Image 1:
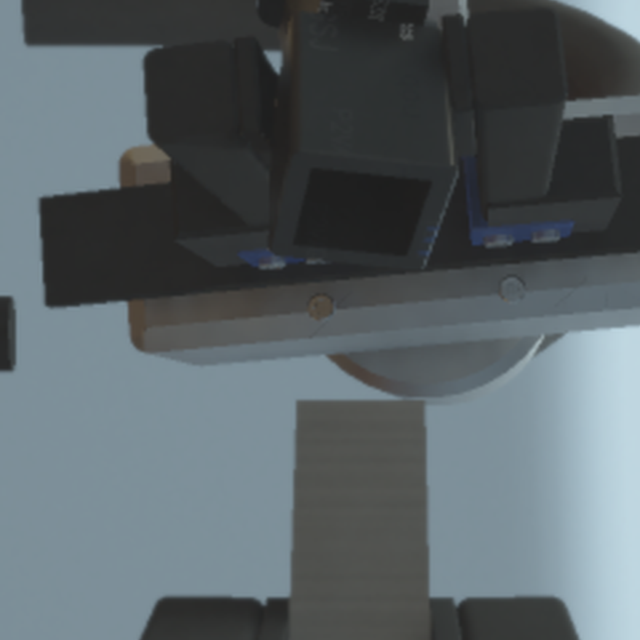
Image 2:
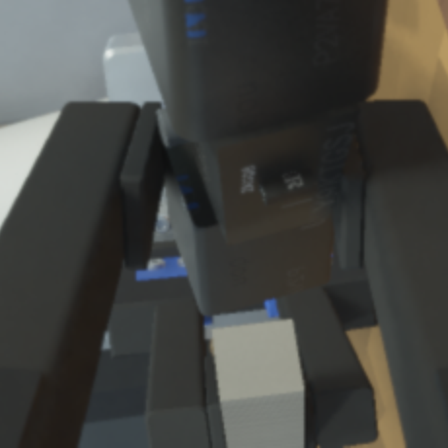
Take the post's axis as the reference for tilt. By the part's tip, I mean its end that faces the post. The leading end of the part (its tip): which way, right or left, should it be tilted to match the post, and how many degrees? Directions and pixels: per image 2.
Right, 2°
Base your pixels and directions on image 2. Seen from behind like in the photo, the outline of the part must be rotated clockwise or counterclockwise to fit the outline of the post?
clockwise
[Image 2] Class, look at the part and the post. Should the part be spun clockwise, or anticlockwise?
clockwise
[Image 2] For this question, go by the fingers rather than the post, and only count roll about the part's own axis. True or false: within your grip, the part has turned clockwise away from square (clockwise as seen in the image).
False
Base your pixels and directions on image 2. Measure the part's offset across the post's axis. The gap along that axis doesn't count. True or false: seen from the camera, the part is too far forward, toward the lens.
False
